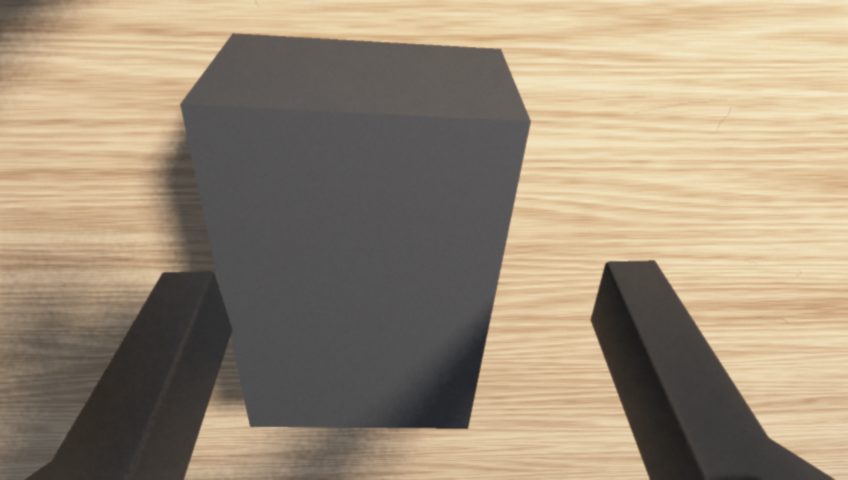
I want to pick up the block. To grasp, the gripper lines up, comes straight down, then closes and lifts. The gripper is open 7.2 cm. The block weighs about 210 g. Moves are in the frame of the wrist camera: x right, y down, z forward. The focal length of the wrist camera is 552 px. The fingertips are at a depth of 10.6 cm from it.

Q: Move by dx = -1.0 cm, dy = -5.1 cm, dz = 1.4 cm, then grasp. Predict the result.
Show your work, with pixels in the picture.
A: Open fingertips: [199, 59] and [529, 54]
Their height above the table: 1.1 cm
Way in: clear.
The fingers overlap it by 2.7 cm from their tips.
Width at the pads: 6.2 cm
Once gripped, the pads press on it head-on.
Weight: about 210 g
Center of mass: [364, 254], 4.8 cm horizontally from the middle of where it's gripped
The pads can hold that.
Answer: It's held firmly, and lifts cleanly.
